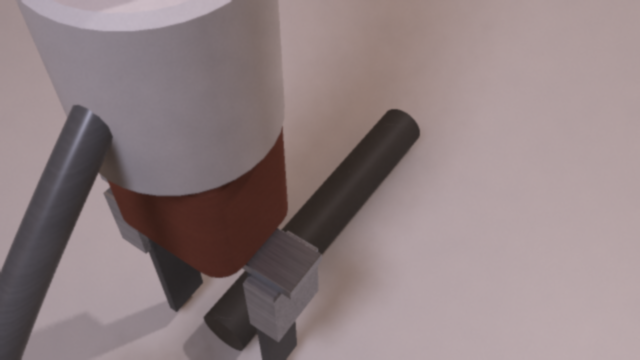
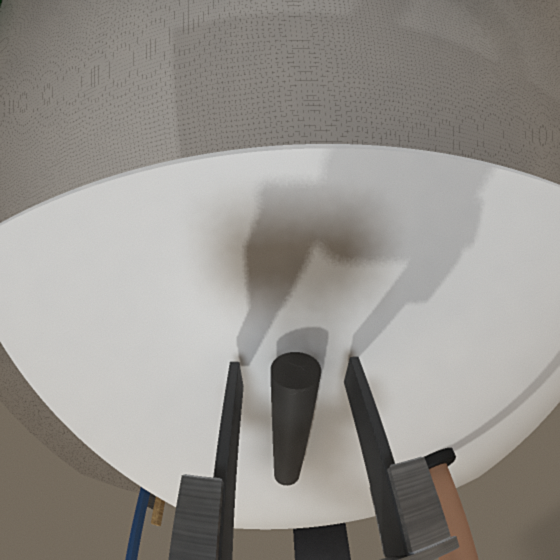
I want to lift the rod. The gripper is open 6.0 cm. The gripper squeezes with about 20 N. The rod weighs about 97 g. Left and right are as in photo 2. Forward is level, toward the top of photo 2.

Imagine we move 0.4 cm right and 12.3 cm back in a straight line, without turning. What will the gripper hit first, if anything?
Nothing
